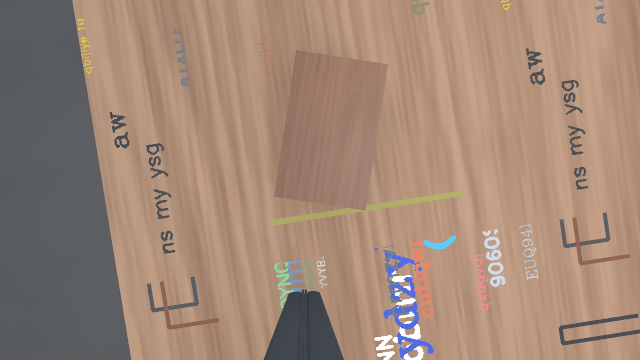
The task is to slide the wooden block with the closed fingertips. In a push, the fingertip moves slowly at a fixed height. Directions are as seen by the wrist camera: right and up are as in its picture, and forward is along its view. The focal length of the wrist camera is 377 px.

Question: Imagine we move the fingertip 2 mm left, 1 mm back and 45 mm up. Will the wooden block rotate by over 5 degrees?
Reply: Yes

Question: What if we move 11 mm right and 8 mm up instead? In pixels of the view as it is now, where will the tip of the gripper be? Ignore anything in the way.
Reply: (334, 278)
